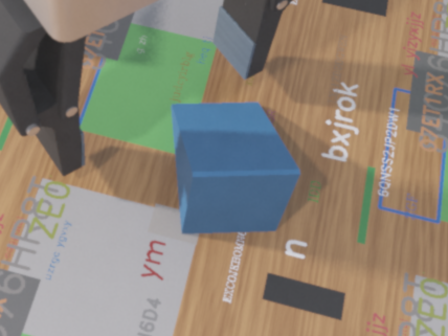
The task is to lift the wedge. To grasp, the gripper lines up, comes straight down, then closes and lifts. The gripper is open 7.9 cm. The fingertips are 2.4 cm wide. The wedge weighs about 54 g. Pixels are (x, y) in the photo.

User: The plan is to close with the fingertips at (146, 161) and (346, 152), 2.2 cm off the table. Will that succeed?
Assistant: Yes.
